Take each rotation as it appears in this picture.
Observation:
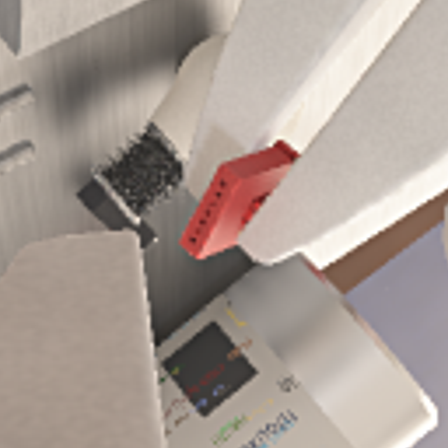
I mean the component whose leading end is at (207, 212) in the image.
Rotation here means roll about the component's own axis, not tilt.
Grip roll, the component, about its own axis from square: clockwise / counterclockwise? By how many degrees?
counterclockwise, 6 deg
